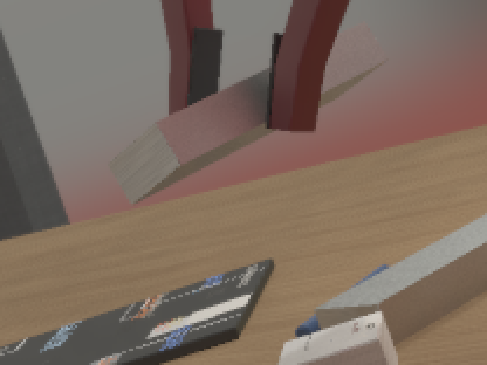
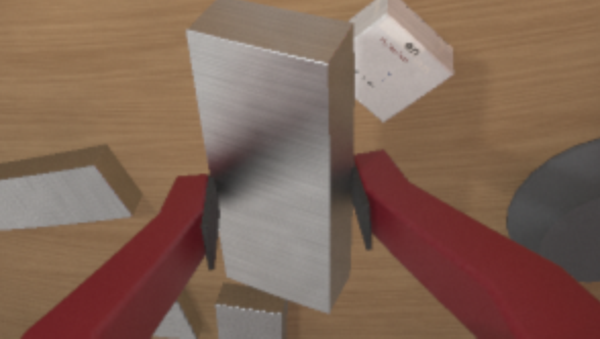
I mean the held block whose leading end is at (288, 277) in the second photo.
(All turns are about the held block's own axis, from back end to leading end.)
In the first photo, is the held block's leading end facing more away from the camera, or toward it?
toward

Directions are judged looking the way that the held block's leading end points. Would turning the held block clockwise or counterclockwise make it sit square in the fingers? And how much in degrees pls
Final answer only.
31° counterclockwise

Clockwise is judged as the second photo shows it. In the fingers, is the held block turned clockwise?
yes
